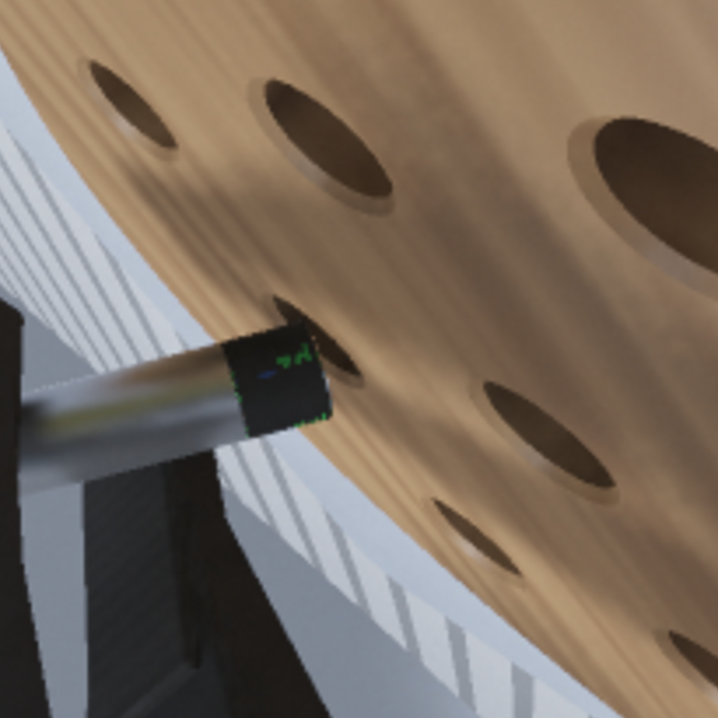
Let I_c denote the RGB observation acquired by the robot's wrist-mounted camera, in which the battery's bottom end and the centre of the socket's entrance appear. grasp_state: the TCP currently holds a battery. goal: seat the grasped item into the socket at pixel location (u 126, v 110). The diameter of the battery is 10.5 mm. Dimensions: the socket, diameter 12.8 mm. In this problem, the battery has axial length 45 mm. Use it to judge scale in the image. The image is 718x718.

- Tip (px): x=319, y=368
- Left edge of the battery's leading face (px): x=305, y=321
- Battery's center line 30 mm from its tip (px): x=47, y=438
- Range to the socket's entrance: 13.3 cm
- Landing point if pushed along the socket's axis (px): x=335, y=350
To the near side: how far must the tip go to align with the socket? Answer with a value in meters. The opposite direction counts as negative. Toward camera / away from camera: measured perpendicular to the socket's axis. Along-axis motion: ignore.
+0.0121
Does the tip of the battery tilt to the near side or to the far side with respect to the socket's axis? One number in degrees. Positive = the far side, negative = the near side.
-10.5
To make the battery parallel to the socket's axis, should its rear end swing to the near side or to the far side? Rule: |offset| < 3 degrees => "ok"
Near side
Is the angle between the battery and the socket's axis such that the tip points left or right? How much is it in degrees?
Right, 31.0 degrees
